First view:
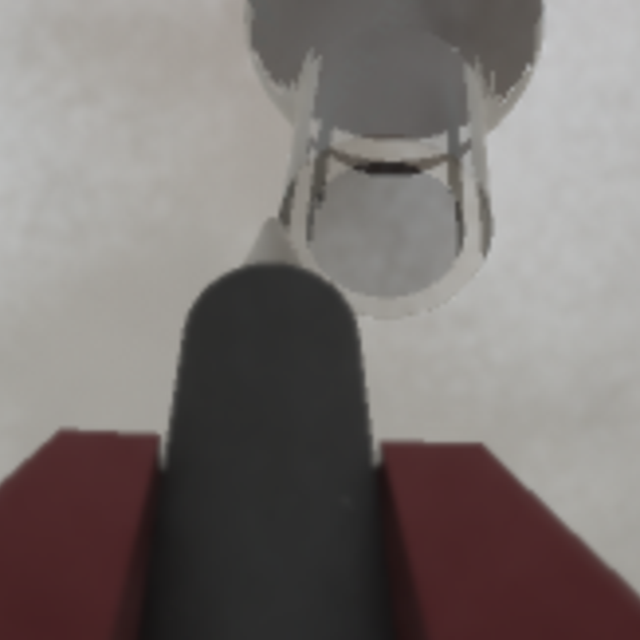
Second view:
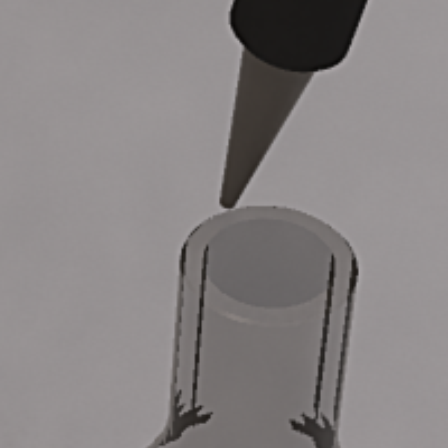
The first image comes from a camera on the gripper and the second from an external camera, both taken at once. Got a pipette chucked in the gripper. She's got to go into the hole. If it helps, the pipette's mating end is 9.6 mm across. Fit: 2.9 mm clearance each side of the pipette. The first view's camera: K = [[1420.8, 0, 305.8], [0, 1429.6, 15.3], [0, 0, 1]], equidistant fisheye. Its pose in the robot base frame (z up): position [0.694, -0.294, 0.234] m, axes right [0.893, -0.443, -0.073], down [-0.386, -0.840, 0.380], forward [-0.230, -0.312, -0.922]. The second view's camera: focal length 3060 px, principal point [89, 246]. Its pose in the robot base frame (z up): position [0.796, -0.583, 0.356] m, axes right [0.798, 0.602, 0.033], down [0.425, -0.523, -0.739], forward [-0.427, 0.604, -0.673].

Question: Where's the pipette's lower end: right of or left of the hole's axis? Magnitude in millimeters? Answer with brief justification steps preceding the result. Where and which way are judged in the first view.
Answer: Tip at [273, 226], hole at [385, 231]
Gap along the axis ≈ 0.3 mm
Pushed straight in, it lands at [273, 225]
Its miss has a component of 111.8 px left
Scale that way ≈ 10.35 px/mm
Offset = 111.8 / 10.35 = 10.8 mm
Answer: left, 10.8 mm
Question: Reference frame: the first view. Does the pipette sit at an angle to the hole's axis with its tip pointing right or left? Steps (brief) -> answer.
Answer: Tip at [273, 226]
50 mm back along its center line: [268, 498]
If it were straight, that would be at [204, 602]
The difference has a component of 54.3 px right
At about 15.24 px/mm, that's 54.3 / 15.24 = 3.6 mm
Its back end leans asin(3.6 / 50) = 4° that way, so its tip points left
Answer: left
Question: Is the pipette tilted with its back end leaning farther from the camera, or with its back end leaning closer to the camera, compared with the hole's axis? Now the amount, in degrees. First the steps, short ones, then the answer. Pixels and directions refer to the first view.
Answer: If it were straight, the pipette would be seen about 31° from end-on
It's seen about 20° from end-on
Its back end leans 31 - 20 = 11° closer to the camera, so its tip points farther from the camera
Answer: closer, 11°
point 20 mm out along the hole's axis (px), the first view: [379, 353]
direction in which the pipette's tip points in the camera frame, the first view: [-0.02, -0.21, 0.98]
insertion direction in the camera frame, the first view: [0.07, -0.38, 0.92]
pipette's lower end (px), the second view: [227, 203]
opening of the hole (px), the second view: [269, 262]
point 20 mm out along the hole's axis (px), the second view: [282, 130]
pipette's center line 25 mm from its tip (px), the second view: [285, 42]
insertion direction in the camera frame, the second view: [-0.03, 0.74, 0.67]
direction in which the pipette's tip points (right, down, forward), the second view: [-0.23, 0.72, 0.65]
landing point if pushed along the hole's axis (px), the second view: [226, 205]
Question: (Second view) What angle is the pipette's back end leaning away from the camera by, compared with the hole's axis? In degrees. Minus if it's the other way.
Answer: 1
